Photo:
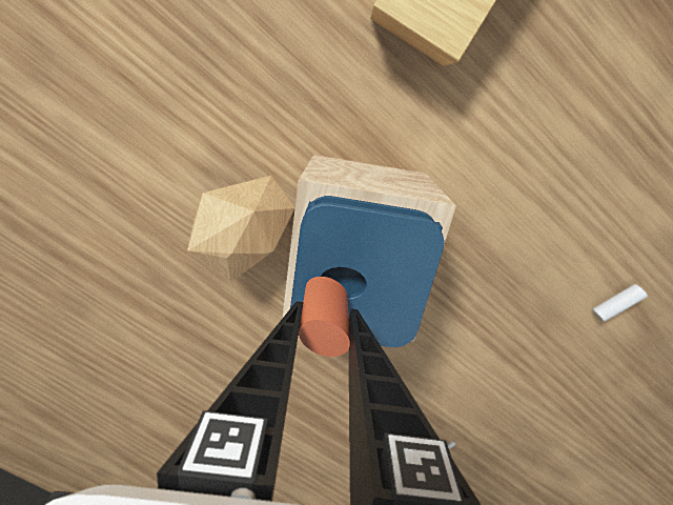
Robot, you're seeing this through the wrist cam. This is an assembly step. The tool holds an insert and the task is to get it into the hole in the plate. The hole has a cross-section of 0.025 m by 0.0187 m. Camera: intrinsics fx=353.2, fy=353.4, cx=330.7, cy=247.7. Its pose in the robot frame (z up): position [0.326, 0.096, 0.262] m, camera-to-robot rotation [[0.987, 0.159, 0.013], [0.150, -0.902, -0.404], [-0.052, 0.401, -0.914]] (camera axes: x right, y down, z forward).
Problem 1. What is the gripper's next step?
Tilt the insert's back end 2 degrees to the left, pivoting on its tip. Twist it 24 degrees anticlockwise, as seen from its back end. Shift the insert 8.2 mm to the right and 5.5 mm nearer to the camera. Then guide it straight in.
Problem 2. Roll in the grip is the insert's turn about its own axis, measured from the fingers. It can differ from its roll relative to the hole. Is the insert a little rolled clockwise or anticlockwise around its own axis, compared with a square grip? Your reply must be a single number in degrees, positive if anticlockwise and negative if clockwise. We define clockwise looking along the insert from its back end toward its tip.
-24
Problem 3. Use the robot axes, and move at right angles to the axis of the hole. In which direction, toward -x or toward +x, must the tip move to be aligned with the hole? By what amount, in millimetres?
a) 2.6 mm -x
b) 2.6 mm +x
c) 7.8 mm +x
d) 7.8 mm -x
c
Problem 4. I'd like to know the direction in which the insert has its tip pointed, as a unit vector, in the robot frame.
[-0.04, 0.00, -1.00]
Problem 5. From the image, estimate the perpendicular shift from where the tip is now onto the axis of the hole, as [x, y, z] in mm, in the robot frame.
[7.8, 6.1, 0.0]
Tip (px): (326, 292)
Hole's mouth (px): (343, 283)
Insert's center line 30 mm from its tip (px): (325, 327)
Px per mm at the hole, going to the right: 1.9
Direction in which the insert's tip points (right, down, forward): [0.02, -0.41, 0.91]
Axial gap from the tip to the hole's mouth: 1.8 mm
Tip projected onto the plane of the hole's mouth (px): (326, 291)
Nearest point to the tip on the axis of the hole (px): (343, 285)
